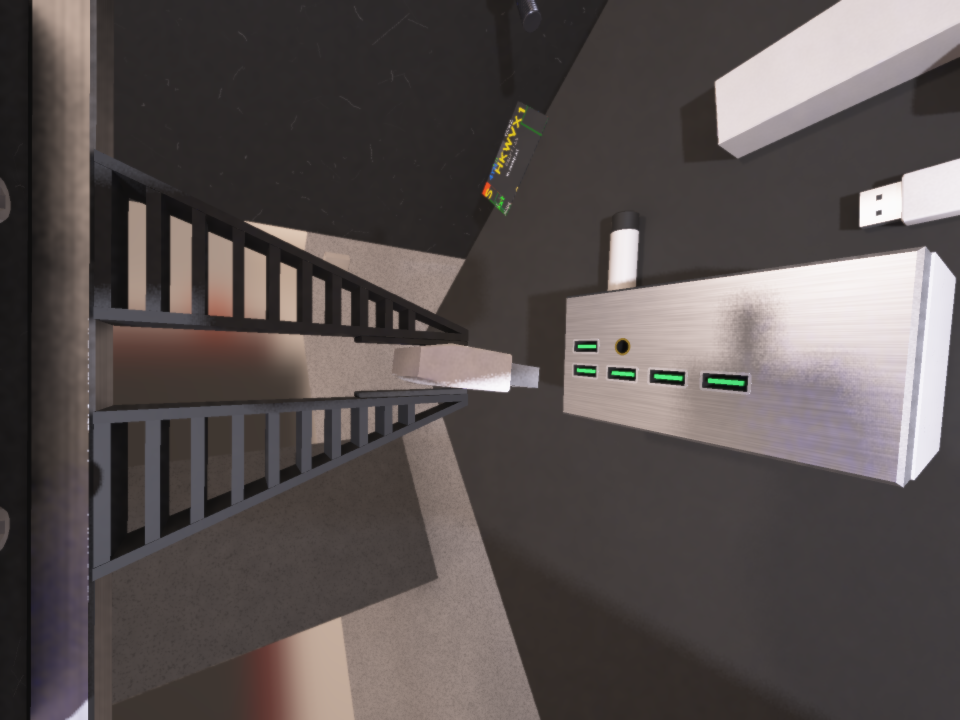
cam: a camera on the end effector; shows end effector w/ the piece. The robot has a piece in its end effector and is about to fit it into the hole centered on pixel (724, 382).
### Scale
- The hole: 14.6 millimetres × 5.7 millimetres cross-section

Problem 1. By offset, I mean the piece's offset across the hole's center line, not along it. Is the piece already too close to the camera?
No
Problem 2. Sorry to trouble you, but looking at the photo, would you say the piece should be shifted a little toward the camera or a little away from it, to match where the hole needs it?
toward
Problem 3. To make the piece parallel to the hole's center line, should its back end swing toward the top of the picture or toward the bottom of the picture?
down
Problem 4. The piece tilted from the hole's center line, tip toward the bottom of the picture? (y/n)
yes
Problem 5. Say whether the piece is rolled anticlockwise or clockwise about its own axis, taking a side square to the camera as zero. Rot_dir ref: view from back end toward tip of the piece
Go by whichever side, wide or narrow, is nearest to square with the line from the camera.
anticlockwise
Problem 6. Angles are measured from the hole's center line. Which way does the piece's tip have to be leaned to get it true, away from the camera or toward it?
Toward
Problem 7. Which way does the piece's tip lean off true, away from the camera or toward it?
Away
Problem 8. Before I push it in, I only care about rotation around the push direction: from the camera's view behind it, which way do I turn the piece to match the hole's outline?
Clockwise
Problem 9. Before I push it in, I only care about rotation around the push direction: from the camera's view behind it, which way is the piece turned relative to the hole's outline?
Counterclockwise
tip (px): (519, 377)
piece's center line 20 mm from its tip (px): (460, 369)
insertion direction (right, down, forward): [0.84, -0.02, 0.55]
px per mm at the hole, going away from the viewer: 3.1
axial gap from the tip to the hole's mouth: 83.8 mm
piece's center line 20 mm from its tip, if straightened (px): (457, 379)
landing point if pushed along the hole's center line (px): (678, 370)
